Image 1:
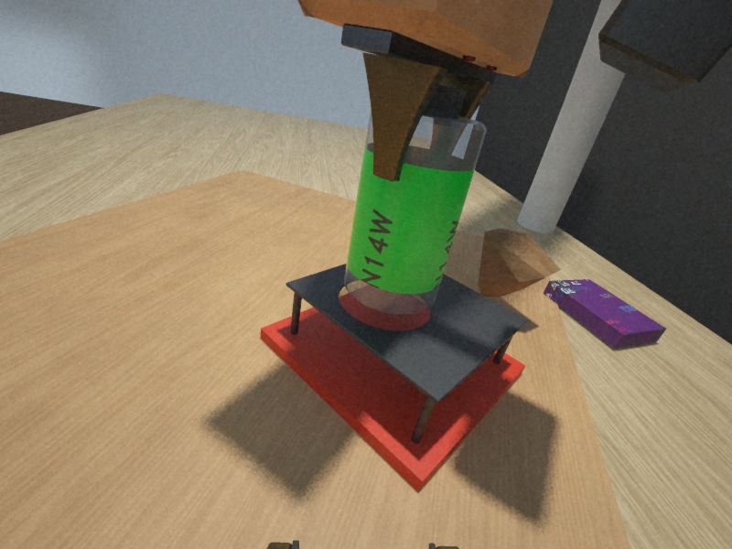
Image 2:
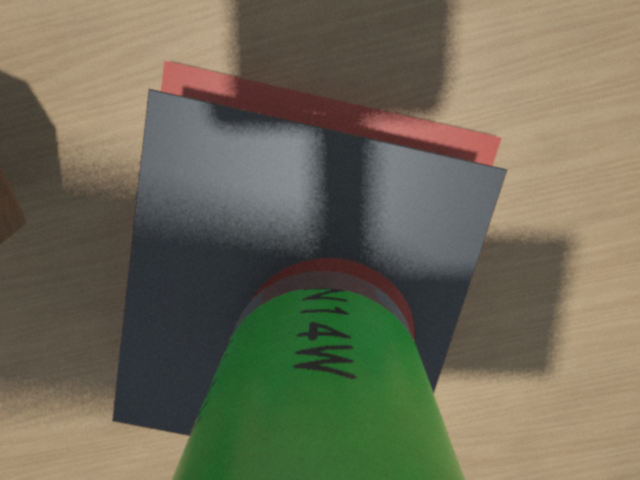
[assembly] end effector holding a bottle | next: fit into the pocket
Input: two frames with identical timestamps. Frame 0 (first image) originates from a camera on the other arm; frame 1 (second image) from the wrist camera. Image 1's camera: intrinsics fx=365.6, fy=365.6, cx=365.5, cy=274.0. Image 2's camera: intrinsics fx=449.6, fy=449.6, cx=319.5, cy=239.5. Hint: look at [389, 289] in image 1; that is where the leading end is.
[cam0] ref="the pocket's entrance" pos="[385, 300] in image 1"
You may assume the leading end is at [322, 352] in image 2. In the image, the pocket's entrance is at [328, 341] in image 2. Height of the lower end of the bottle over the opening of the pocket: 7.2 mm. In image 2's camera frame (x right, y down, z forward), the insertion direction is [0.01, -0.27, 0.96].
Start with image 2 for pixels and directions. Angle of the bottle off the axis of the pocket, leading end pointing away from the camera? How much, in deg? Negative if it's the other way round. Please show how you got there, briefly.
Leading end at [322, 352]
30 mm back along its center line: [320, 417]
If it were straight, that would be at [321, 415]
The difference has a component of 2.3 px away from the camera
At about 3.56 px/mm, that's 2.3 / 3.56 = 0.6 mm
Its back end leans asin(0.6 / 30) = 1° that way, so its leading end points toward the camera
Answer: -1
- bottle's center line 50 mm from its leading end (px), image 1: [407, 209]
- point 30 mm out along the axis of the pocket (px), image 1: [396, 256]
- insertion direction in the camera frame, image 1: [-0.18, 0.86, 0.48]
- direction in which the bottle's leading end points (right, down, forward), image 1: [-0.16, 0.87, 0.47]
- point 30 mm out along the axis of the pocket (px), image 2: [328, 397]
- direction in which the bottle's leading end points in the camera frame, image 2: [0.02, -0.29, 0.96]
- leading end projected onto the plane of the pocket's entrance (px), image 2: [322, 341]
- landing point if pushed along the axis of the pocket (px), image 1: [386, 299]
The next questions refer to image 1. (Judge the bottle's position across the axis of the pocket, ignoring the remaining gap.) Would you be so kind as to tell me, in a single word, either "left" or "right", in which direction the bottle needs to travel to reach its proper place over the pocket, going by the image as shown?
left
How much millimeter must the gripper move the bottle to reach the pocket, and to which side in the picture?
0.7 mm to the left
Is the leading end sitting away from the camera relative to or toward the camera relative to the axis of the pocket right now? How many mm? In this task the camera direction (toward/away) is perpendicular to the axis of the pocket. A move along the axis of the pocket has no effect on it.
away, 1.8 mm
